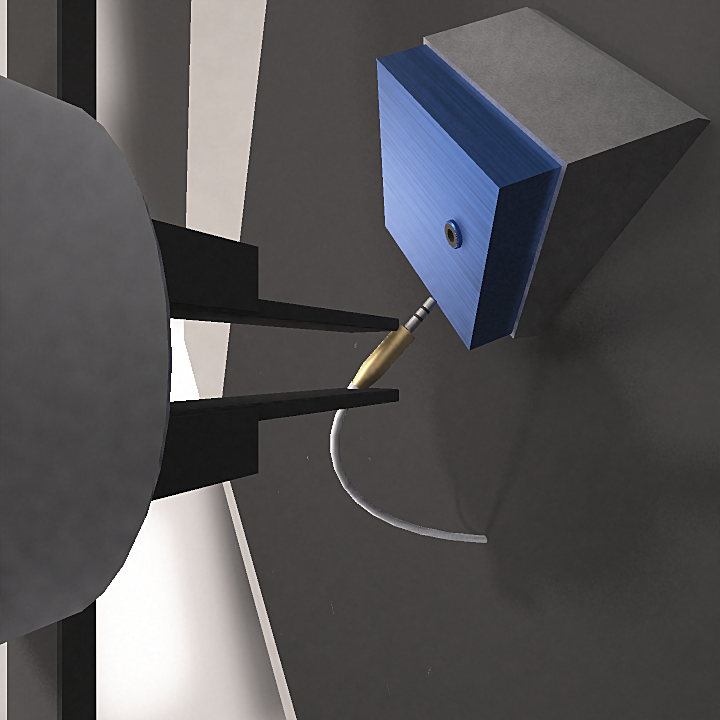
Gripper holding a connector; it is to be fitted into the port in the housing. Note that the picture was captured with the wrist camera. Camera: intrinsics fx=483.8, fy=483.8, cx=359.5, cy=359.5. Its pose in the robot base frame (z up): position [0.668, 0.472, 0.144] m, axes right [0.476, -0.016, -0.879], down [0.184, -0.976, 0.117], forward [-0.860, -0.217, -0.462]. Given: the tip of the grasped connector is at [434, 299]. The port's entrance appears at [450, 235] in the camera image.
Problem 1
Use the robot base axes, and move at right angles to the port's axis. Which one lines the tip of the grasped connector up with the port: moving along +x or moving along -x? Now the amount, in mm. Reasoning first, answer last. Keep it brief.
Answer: Move toward the bottom of the picture ≈ -17.3 mm, along [0.24, -0.94, -0.25]
Move to the far side ≈ -14.1 mm, along [-0.94, -0.16, -0.30]
x: -17.3 × 0.24 + -14.1 × -0.94 = 9.1 mm
Final answer: +x, 9.1 mm

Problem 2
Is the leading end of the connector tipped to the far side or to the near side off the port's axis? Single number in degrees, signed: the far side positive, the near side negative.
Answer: -6

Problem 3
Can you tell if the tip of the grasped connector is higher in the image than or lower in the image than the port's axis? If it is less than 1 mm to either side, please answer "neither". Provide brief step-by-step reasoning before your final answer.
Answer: Leading end at [434, 299], port at [450, 235]
Gap along the axis ≈ 6.8 mm
Pushed straight in, it lands at [452, 292]
Its miss has a component of 54.0 px toward the bottom of the picture
Scale that way ≈ 3.13 px/mm
Offset = 54.0 / 3.13 = 17.3 mm
Final answer: lower

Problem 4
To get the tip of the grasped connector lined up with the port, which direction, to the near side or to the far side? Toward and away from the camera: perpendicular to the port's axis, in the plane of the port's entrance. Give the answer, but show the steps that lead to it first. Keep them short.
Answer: Leading end at [434, 299], port at [450, 235]
Gap along the axis ≈ 6.8 mm
Pushed straight in, it lands at [452, 292]
Its miss has a component of 16.9 px to the far side
Scale that way ≈ 1.2 px/mm
Offset = 16.9 / 1.2 = 14.1 mm
Final answer: near side

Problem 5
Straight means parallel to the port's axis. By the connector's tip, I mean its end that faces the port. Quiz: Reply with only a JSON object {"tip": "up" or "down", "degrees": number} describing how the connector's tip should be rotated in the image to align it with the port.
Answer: {"tip": "down", "degrees": 28}

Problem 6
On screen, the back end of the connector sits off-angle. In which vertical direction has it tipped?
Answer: Down

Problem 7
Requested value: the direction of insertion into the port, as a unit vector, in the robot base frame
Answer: [0.25, 0.31, -0.92]

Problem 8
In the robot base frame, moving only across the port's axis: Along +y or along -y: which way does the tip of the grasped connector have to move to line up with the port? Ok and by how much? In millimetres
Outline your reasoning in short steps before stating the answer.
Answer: Move toward the bottom of the picture ≈ -17.3 mm, along [0.24, -0.94, -0.25]
Move to the far side ≈ -14.1 mm, along [-0.94, -0.16, -0.30]
y: -17.3 × -0.94 + -14.1 × -0.16 = 18.5 mm
Final answer: +y, 18.5 mm

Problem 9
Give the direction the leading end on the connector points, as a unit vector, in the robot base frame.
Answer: [0.19, 0.73, -0.66]

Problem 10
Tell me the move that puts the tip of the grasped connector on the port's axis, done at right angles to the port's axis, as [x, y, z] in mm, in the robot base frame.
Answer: [9.1, 18.4, 8.6]
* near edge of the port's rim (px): [453, 234]
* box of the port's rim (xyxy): [447, 228, 454, 242]
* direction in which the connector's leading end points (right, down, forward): [0.66, -0.75, -0.02]
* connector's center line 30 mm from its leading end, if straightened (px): [352, 331]
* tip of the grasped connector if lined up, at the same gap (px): [430, 242]
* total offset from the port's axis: 22.3 mm
